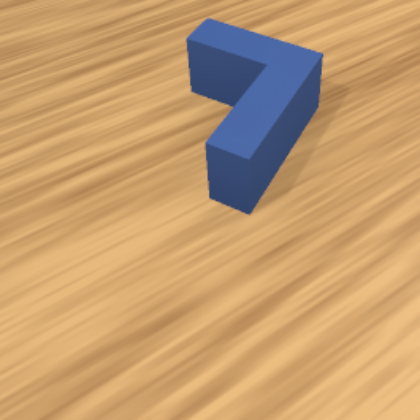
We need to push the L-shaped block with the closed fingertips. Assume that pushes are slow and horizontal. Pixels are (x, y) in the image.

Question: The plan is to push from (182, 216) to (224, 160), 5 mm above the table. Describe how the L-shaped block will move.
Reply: It slides along with almost no turn.
